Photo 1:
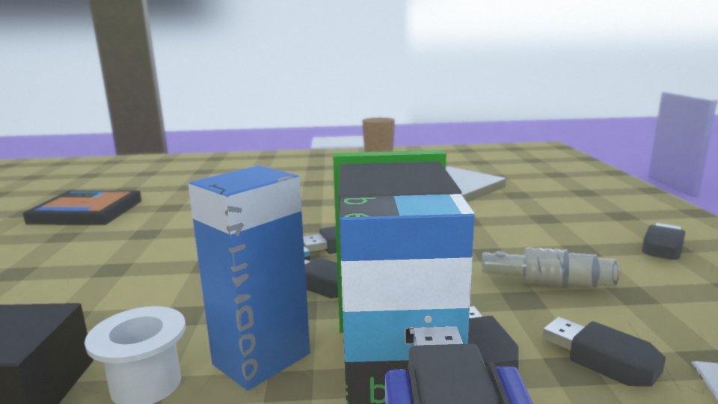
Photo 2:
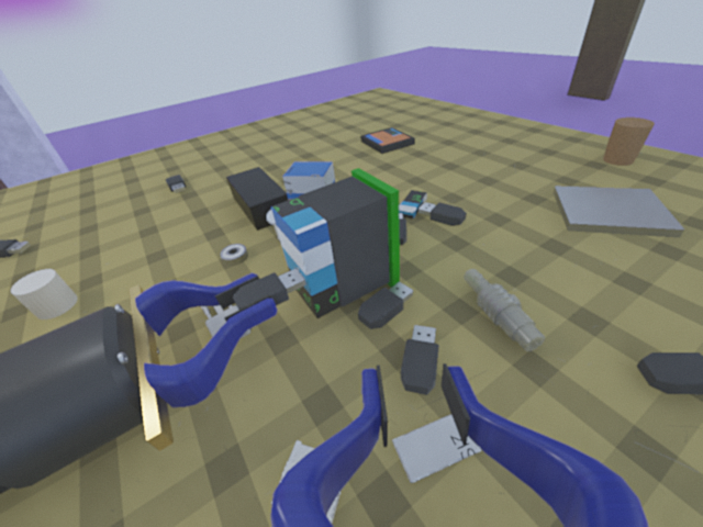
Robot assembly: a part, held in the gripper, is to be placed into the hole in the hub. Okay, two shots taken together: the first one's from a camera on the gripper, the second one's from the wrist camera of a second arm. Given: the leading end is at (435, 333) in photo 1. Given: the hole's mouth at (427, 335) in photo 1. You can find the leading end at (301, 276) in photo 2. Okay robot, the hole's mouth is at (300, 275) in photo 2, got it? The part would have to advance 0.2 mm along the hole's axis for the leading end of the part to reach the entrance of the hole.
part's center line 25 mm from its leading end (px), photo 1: (452, 394)
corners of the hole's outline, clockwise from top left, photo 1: (405, 328), (450, 327), (449, 342), (405, 343)
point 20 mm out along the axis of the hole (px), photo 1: (440, 382)
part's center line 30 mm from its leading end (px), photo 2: (251, 299)
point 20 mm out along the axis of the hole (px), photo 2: (268, 290)
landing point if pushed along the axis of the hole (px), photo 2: (301, 276)
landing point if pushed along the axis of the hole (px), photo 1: (434, 333)

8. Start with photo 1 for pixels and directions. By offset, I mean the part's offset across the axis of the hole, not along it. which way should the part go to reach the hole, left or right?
left

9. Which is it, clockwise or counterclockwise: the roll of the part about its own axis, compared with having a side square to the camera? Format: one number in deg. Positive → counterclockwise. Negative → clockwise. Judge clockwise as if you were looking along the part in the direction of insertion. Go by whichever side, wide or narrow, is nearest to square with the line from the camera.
-15.3

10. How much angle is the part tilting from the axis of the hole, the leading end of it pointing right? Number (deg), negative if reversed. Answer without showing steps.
0.2

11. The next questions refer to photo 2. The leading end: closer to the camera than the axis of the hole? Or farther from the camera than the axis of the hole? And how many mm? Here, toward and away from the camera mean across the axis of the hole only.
closer, 1.9 mm

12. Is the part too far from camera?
No
